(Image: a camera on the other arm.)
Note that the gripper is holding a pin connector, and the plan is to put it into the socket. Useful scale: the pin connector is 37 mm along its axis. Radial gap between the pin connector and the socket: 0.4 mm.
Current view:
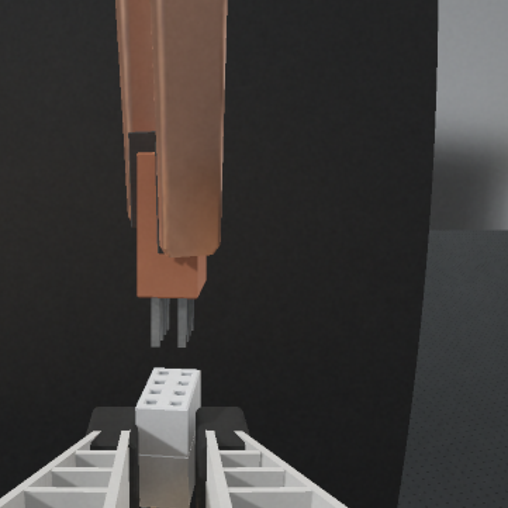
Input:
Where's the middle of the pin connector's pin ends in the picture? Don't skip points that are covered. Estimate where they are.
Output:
(173, 337)
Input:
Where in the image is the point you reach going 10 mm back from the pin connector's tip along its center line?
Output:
(173, 288)
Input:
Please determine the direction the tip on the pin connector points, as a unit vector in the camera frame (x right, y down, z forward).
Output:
[0.00, 0.96, 0.30]
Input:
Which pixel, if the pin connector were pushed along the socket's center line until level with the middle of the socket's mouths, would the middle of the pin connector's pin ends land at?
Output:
(174, 391)
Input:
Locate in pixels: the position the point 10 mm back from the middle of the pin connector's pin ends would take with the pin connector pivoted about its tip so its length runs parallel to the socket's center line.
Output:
(172, 289)
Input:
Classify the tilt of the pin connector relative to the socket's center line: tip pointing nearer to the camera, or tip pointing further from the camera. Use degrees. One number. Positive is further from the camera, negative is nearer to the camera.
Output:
-7.1
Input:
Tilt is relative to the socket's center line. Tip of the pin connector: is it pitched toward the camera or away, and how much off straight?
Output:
Toward, 7.1°
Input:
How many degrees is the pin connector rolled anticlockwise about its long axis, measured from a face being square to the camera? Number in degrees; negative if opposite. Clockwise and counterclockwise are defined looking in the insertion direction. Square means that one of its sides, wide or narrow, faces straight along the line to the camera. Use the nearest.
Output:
-6.5
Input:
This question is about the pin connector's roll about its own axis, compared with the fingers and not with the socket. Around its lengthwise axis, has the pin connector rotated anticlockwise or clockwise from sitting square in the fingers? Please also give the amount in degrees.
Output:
20.9° clockwise
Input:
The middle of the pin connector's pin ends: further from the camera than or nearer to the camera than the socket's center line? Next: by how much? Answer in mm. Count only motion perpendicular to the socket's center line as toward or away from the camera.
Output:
2.6 mm nearer
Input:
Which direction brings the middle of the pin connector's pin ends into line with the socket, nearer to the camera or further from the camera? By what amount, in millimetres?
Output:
2.6 mm further
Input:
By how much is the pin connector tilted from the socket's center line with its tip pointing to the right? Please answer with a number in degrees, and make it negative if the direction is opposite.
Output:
-1.3
